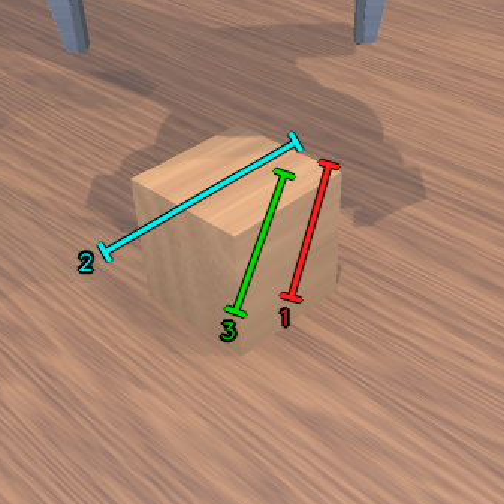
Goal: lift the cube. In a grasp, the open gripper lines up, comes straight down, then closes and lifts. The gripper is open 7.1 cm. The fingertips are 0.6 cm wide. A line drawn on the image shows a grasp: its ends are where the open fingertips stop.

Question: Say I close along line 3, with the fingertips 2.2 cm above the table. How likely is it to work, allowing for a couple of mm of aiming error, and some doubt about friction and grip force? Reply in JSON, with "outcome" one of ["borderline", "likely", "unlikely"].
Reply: {"outcome": "likely"}
